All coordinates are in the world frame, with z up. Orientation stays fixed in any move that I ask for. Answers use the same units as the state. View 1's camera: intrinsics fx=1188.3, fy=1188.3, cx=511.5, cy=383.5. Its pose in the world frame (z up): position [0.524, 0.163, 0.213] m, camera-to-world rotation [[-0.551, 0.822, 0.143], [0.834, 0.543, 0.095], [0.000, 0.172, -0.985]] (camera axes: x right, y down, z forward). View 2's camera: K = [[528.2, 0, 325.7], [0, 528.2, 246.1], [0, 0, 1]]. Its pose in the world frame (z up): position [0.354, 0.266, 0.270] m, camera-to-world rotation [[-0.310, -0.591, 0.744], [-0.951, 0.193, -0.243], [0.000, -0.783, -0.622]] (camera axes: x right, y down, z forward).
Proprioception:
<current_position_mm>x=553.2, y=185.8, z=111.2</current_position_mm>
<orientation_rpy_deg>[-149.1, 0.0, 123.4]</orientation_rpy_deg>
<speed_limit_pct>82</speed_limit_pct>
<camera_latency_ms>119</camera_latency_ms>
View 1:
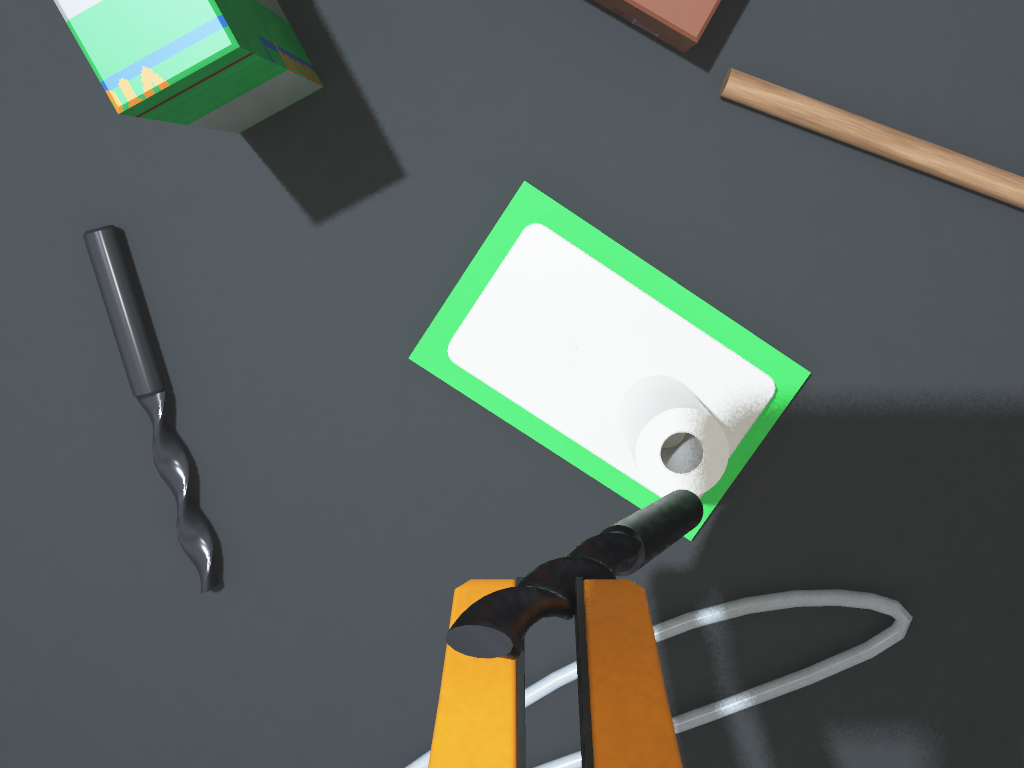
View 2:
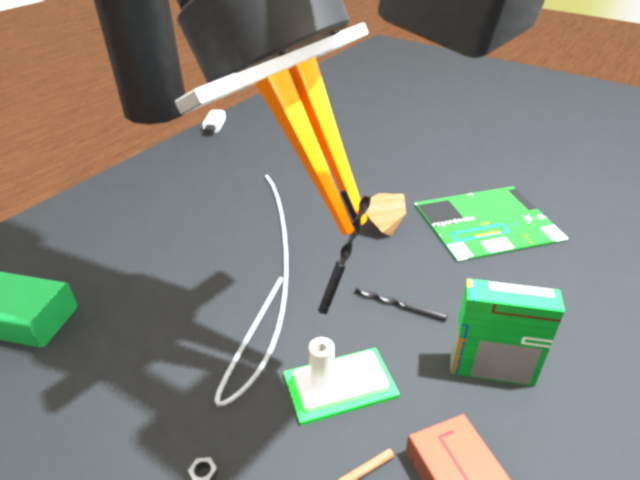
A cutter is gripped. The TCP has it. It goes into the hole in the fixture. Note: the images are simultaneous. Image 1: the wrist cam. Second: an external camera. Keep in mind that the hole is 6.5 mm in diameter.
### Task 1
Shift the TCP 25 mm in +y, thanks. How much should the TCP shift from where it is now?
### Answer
x=0.0, y=25.0, z=0.0
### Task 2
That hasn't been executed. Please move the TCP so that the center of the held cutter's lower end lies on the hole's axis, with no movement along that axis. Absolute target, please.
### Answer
x=549.9, y=187.5, z=111.2
